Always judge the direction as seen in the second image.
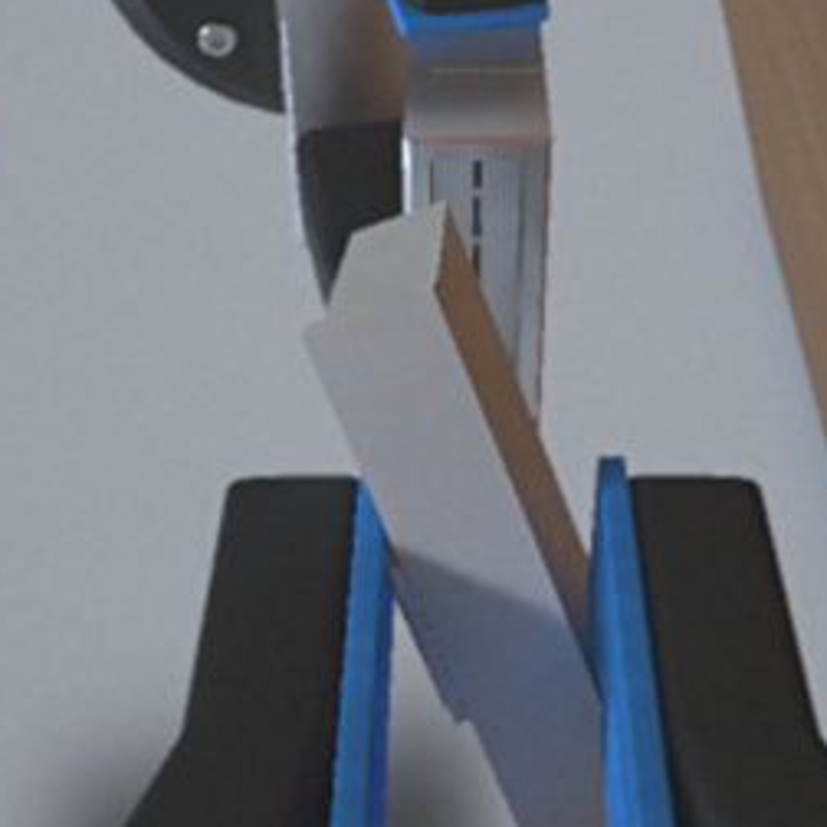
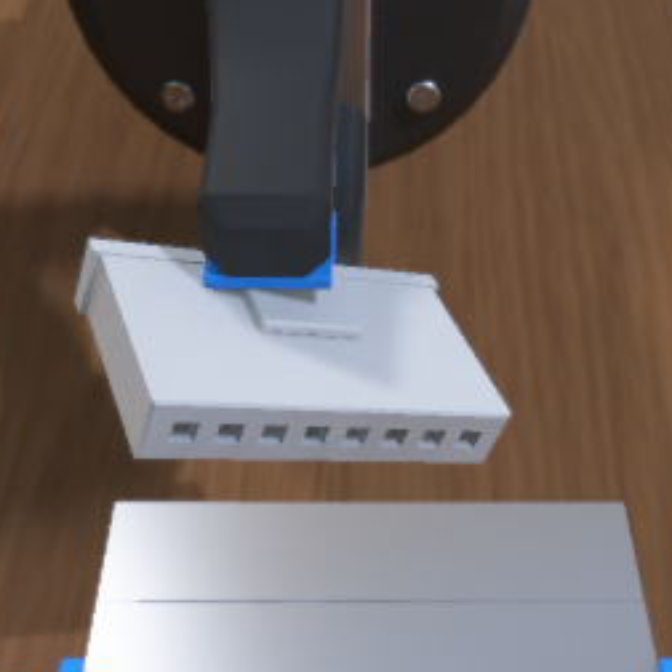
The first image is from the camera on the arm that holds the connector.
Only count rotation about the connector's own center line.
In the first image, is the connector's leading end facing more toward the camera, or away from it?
Away

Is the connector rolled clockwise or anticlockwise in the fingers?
Clockwise
